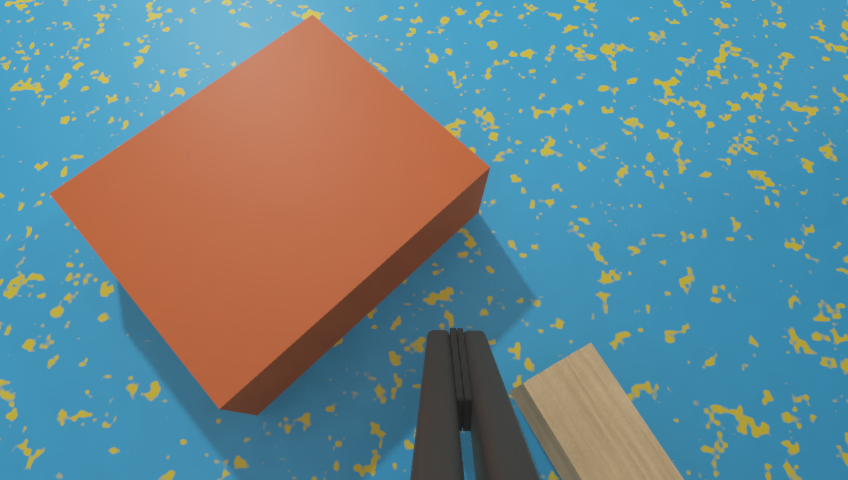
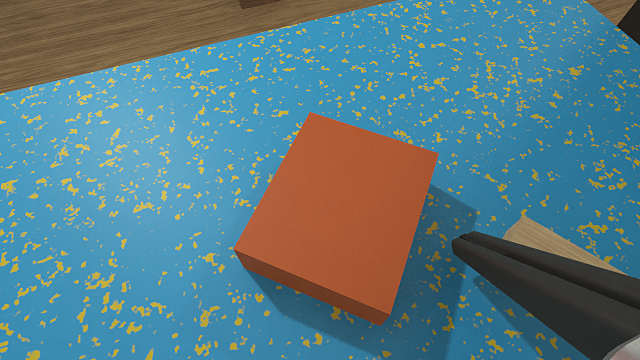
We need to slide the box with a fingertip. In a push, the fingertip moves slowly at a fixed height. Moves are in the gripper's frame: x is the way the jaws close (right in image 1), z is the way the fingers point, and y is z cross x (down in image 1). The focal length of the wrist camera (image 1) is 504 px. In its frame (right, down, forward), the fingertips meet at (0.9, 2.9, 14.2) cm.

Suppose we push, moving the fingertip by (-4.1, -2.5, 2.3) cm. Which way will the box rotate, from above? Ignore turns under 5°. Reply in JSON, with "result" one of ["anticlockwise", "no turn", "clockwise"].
{"result": "no turn"}
